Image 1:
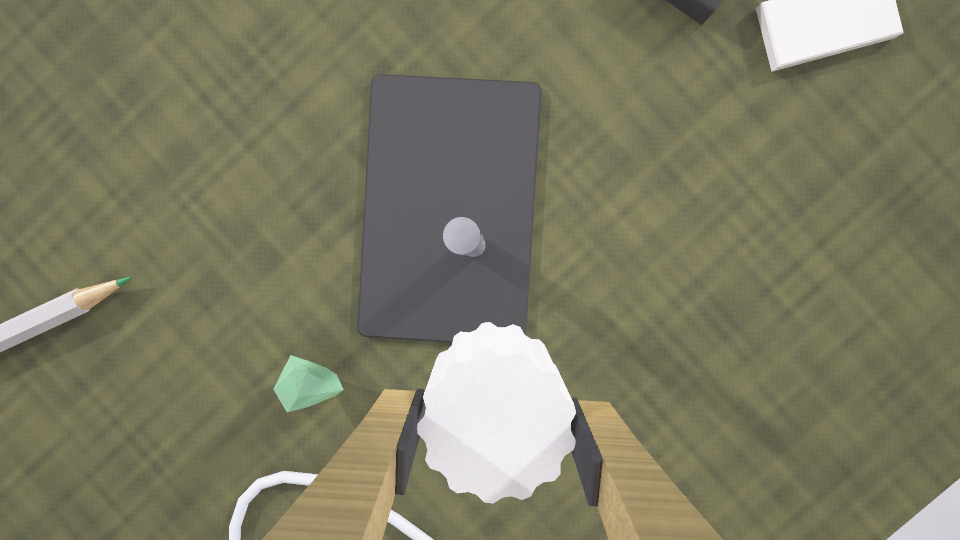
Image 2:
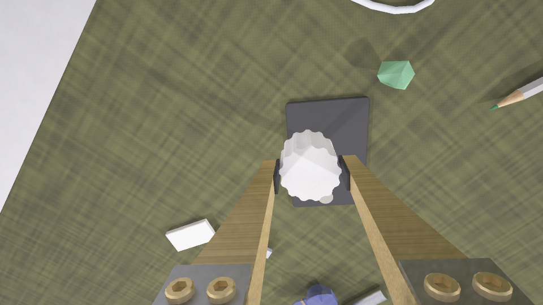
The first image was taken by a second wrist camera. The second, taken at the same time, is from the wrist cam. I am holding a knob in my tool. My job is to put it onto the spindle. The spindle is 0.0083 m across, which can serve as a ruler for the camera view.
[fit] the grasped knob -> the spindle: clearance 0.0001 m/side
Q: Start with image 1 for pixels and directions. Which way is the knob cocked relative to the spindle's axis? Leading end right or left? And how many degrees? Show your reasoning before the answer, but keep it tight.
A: Leading end at (494, 384)
20 mm back along its center line: (496, 422)
If it were straight, that would be at (494, 412)
The difference has a component of 1.9 px right
At about 5.85 px/mm, that's 1.9 / 5.85 = 0.3 mm
Its tail end leans asin(0.3 / 20) = 1° that way, so its leading end points left
Answer: left, 1°

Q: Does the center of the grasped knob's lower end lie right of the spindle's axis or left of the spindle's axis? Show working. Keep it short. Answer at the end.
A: Leading end at (494, 384), spindle at (461, 235)
Gap along the axis ≈ 6.4 mm
Pushed straight on, it lands at (494, 377)
Its miss has a component of 33.2 px right
Scale that way ≈ 4.5 px/mm
Offset = 33.2 / 4.5 = 7.4 mm
Answer: right

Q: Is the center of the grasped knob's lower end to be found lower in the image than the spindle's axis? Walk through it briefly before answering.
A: Leading end at (494, 384), spindle at (461, 235)
Gap along the axis ≈ 6.4 mm
Pushed straight on, it lands at (494, 377)
Its miss has a component of 141.7 px down in the image
Scale that way ≈ 4.49 px/mm
Offset = 141.7 / 4.49 = 31.6 mm
Answer: yes

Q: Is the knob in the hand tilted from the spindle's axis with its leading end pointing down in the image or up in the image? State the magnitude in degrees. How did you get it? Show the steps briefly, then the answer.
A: Leading end at (494, 384)
20 mm back along its center line: (496, 422)
If it were straight, that would be at (494, 412)
The difference has a component of 9.9 px down in the image
At about 5.8 px/mm, that's 9.9 / 5.8 = 1.7 mm
Its tail end leans asin(1.7 / 20) = 5° that way, so its leading end points up in the image
Answer: up, 5°
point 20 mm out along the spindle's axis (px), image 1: (454, 230)
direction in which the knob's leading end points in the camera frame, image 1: [0.01, -0.11, 0.99]
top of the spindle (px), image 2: (325, 197)
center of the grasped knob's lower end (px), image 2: (307, 155)
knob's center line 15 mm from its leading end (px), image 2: (309, 167)
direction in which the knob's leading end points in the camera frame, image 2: [0.08, -0.37, 0.92]
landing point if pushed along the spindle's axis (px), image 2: (306, 149)
